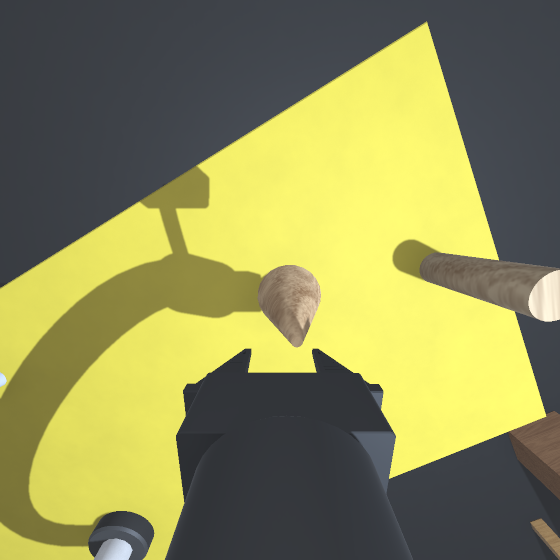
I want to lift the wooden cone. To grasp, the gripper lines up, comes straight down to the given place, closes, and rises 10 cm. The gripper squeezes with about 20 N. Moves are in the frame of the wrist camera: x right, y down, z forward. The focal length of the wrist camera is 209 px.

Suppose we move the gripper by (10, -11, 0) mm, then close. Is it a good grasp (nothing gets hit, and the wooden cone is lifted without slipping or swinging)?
Yes

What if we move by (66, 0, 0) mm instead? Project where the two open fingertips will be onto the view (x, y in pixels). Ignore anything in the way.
(341, 350) and (401, 351)

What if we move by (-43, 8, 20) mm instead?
(203, 352) and (257, 352)
